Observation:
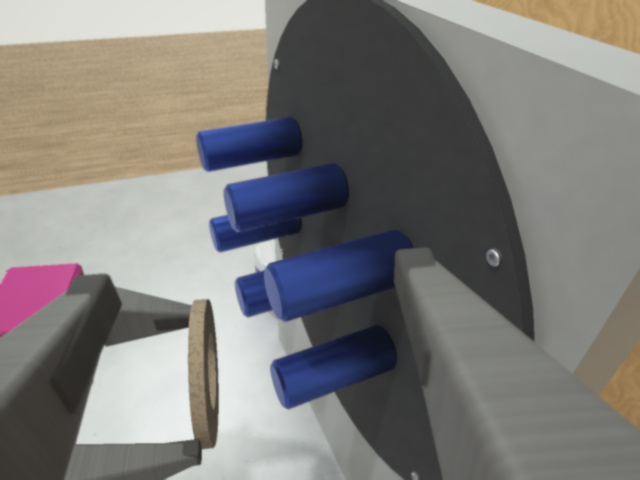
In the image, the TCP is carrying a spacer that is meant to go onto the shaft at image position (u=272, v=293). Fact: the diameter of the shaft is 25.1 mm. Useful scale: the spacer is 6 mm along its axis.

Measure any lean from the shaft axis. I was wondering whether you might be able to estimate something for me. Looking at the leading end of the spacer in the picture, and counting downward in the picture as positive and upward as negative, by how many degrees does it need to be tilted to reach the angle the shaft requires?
-12°
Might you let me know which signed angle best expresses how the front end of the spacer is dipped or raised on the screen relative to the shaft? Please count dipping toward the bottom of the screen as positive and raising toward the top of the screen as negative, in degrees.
+12°
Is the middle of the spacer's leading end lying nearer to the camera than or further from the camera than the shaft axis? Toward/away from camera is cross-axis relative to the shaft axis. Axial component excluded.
Further
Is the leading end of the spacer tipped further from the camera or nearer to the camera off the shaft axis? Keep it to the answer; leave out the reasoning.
Nearer
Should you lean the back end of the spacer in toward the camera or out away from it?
toward
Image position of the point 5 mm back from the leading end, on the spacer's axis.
(200, 371)
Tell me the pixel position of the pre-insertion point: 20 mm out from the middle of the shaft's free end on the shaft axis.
(224, 307)
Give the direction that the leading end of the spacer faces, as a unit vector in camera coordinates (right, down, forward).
[0.99, -0.06, 0.14]
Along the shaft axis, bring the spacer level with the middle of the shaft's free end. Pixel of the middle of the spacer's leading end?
(275, 349)
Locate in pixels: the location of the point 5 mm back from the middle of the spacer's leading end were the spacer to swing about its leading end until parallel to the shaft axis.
(200, 374)
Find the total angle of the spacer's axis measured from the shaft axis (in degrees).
15°
